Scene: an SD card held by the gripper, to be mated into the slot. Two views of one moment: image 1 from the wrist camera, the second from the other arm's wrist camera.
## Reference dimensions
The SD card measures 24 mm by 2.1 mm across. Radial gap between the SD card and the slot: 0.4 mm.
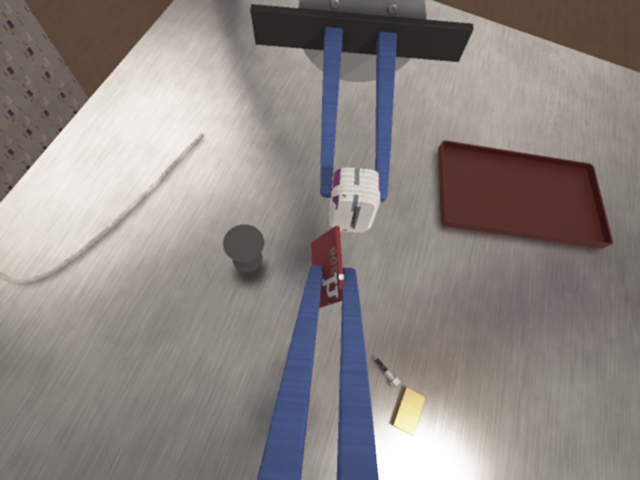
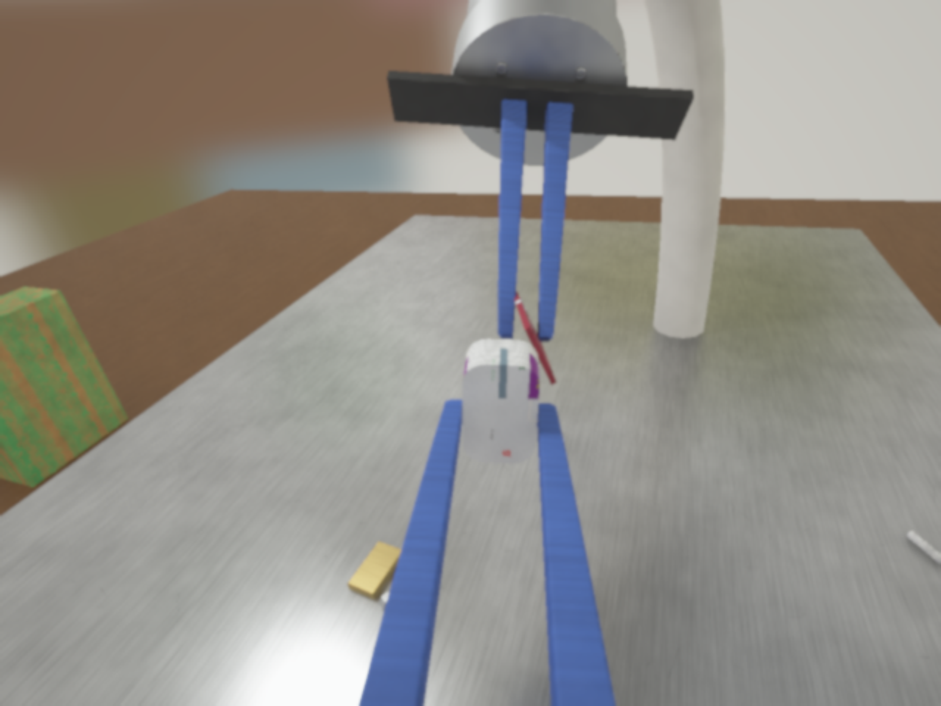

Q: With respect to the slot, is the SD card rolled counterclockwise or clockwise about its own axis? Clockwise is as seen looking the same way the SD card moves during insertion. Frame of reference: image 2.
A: Clockwise
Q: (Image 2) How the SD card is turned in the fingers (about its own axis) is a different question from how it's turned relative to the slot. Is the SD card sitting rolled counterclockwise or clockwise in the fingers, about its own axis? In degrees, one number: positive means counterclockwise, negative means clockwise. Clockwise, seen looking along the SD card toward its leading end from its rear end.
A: -29
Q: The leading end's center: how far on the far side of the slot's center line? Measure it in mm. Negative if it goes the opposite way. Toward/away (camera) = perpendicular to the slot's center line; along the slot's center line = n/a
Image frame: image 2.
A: -3.6
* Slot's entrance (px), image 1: (354,218)
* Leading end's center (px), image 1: (324,234)
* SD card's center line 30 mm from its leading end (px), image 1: (328,300)
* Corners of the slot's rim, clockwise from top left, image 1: (354,206), (361,206), (354,229), (349,229)
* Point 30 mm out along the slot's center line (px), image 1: (352,278)
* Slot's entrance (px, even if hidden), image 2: (497,386)
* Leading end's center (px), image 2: (541,357)
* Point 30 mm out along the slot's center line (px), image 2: (500,339)
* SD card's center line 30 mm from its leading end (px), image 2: (527,320)
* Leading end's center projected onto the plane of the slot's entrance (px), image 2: (542,376)
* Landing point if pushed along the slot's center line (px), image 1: (326,212)
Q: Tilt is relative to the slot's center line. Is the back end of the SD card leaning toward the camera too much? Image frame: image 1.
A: No
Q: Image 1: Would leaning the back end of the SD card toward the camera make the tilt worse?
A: No
